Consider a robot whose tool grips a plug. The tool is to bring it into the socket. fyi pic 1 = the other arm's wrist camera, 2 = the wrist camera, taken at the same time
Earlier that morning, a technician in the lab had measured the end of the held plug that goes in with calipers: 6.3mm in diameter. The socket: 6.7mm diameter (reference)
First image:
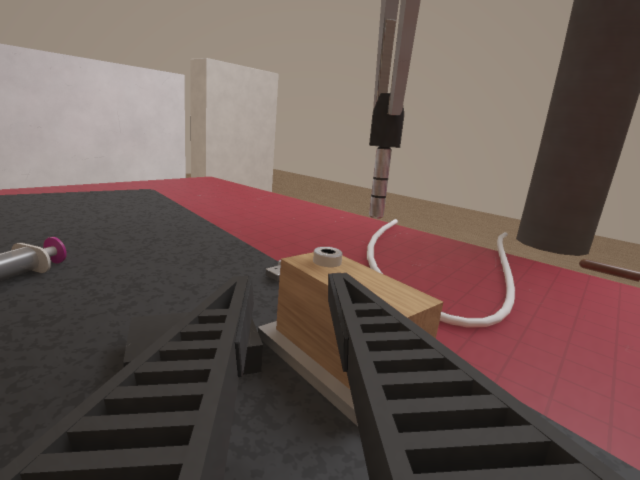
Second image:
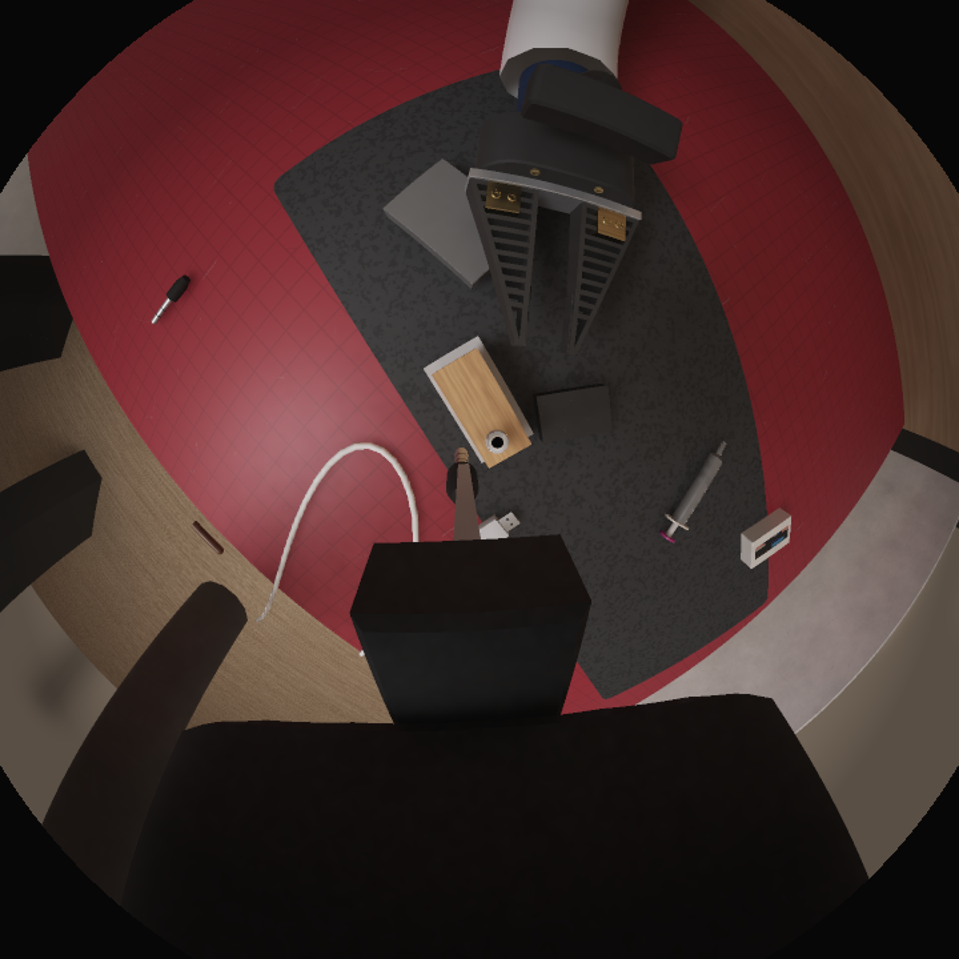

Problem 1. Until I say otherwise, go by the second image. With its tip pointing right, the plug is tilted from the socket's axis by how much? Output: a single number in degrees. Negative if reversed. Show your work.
Tip at (461, 453)
10 mm back along its center line: (461, 459)
If it were straight, that would be at (461, 458)
The difference has a component of 0.0 px right
At about 2.1 px/mm, that's 0.0 / 2.1 = 0.0 mm
Its tail end leans asin(0.0 / 10) = 0° that way
Answer: 0

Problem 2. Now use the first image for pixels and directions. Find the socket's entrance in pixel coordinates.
(328, 251)

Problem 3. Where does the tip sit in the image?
(375, 217)

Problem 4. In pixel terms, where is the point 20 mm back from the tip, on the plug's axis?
(381, 171)

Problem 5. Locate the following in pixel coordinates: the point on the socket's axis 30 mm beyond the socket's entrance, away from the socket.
(335, 182)

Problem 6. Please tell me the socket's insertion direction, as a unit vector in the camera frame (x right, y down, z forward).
[-0.09, 0.95, 0.29]

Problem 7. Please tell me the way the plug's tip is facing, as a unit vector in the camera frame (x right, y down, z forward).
[-0.07, 0.96, 0.26]

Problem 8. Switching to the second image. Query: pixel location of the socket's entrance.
(497, 442)

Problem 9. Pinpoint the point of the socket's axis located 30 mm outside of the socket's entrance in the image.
(503, 459)

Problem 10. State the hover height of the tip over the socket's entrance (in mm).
15.8

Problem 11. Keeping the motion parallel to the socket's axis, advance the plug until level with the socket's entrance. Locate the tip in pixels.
(461, 444)

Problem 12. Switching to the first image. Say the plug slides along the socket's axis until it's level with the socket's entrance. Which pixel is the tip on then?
(371, 251)
